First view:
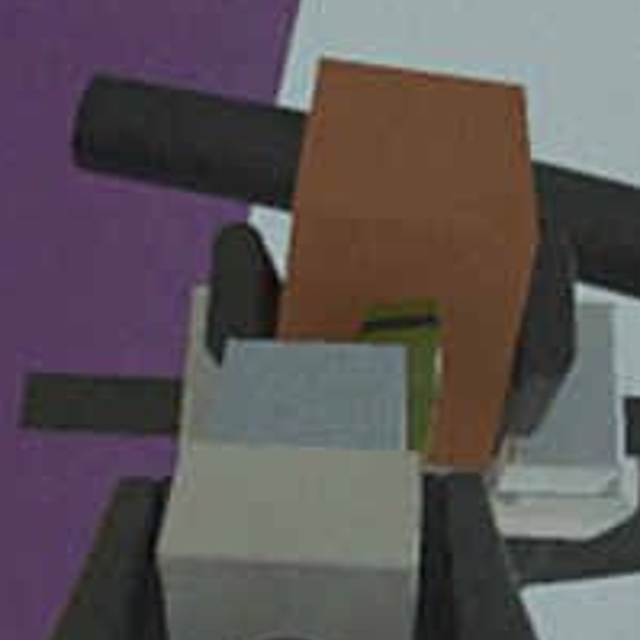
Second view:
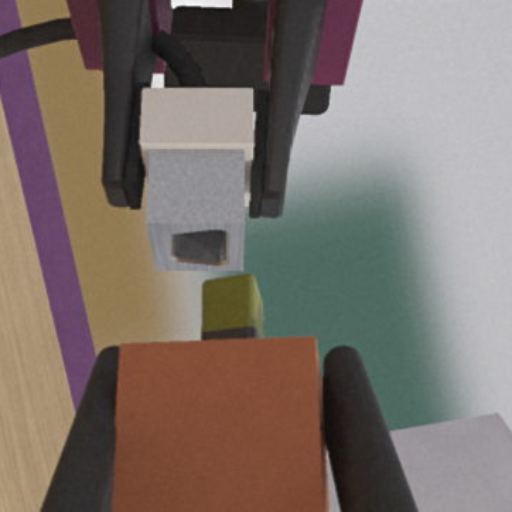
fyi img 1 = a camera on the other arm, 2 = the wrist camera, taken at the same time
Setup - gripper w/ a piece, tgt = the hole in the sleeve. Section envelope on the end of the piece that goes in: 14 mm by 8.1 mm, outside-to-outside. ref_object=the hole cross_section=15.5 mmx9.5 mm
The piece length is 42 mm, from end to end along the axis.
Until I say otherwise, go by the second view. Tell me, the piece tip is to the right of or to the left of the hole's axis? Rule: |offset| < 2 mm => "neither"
Right
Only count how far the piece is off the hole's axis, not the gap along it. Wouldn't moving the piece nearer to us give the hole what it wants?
No
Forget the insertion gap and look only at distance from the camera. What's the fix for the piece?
Move it away from the camera.
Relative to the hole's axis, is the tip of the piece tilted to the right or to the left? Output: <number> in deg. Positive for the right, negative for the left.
0
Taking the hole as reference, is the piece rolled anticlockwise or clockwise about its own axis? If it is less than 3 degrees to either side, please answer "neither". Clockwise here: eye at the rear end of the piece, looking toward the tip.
Anticlockwise
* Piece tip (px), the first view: [389, 430]
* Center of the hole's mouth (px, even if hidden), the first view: [319, 435]
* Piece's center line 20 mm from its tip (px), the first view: [397, 297]
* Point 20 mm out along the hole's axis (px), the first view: [336, 290]
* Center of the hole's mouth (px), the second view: [197, 248]
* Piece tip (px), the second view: [232, 289]
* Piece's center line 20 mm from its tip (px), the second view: [232, 425]
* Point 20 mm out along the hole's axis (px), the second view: [195, 368]
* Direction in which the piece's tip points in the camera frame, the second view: [0.00, -0.89, 0.45]
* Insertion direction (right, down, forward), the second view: [0.00, -0.89, 0.45]
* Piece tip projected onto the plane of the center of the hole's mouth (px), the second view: [232, 227]
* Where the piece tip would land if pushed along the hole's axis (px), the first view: [384, 512]
